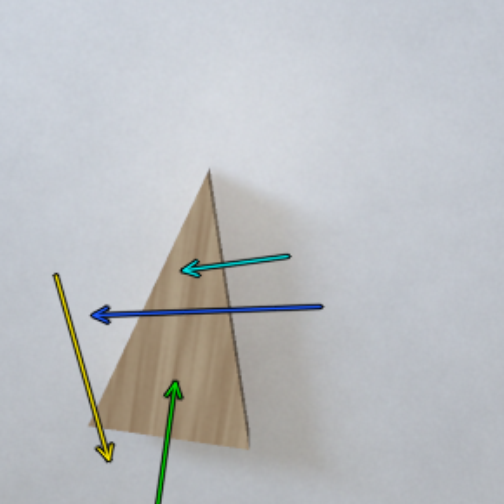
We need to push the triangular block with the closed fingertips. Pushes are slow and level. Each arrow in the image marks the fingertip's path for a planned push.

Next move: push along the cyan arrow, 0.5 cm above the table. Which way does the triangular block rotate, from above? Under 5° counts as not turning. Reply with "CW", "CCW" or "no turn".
CCW
